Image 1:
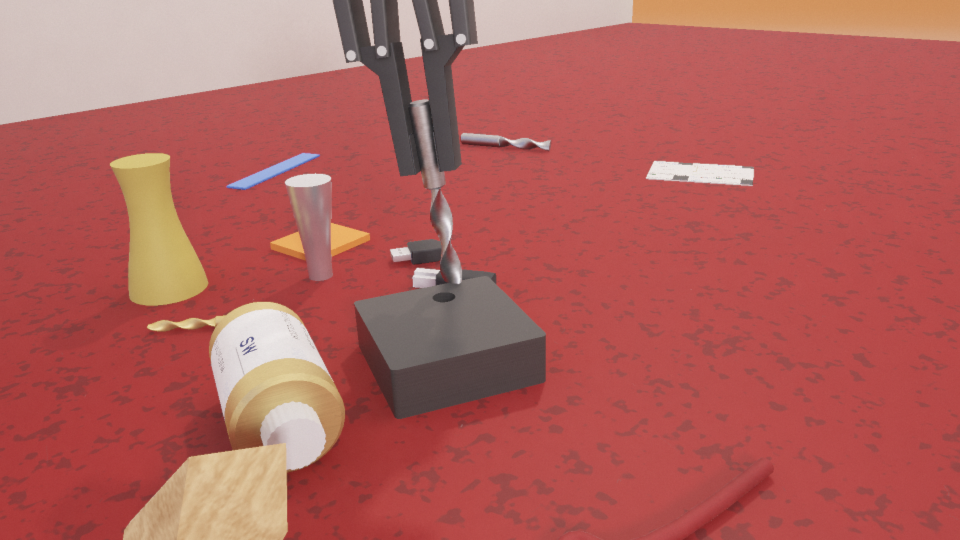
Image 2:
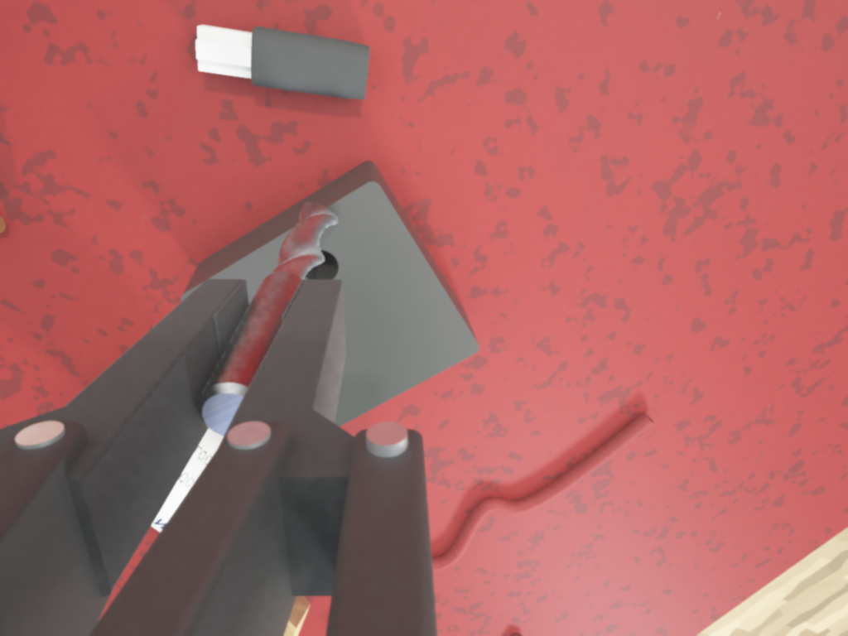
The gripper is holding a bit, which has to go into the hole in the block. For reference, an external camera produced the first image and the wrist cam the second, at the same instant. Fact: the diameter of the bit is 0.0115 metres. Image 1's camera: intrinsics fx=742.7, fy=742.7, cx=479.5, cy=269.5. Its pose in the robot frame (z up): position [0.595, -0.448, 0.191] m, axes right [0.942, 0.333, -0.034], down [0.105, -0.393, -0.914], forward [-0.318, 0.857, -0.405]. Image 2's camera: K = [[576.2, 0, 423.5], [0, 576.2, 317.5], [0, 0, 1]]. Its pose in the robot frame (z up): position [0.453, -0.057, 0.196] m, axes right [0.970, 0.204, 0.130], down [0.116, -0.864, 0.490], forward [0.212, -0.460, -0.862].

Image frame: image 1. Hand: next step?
Swing the bit's rear end 7° right, pivoting on its leading end. Shift the bit 5.2 mm left and 17.3 mm to the near side. Then push it straight in.
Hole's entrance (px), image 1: (443, 297)
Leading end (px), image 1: (453, 281)
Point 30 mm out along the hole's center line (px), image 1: (440, 242)
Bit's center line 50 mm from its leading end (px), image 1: (436, 191)
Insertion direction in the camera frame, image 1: [0.03, 0.91, 0.41]
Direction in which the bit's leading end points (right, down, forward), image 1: [0.16, 0.91, 0.39]
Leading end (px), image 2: (320, 213)
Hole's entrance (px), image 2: (320, 267)
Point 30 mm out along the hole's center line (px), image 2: (317, 312)
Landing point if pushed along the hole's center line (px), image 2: (320, 212)
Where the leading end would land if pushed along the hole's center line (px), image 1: (453, 282)

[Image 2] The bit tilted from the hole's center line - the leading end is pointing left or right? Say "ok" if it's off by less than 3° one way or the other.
Right
